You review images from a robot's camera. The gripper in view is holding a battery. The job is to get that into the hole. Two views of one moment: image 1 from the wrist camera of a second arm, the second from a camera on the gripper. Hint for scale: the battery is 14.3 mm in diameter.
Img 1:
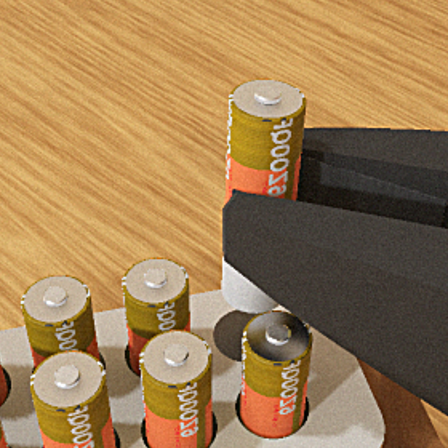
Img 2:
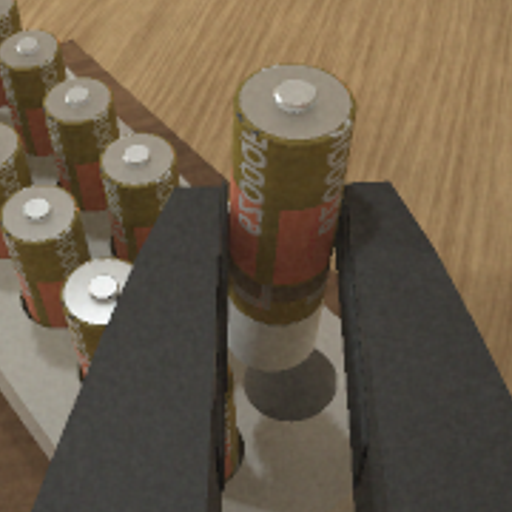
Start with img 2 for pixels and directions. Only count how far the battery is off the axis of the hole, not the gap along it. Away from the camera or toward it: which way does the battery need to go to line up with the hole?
away
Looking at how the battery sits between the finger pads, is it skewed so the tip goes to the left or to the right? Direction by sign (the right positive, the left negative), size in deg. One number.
-3
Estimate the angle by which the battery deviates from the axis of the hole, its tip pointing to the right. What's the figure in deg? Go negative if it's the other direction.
-3
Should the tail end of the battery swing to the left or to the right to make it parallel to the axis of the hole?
Left
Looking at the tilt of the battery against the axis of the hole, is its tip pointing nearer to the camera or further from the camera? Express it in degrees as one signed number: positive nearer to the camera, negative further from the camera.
0
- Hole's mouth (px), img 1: [247, 334]
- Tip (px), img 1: [254, 290]
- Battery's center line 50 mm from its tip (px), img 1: [267, 98]
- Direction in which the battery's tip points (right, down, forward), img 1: [-0.06, 0.77, 0.64]
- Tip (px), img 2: [270, 333]
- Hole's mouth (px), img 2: [290, 381]
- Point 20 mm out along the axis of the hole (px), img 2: [293, 321]
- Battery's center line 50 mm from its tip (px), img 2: [295, 100]
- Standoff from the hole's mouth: 20.6 mm
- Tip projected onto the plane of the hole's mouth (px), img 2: [270, 394]
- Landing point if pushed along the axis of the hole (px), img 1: [251, 349]
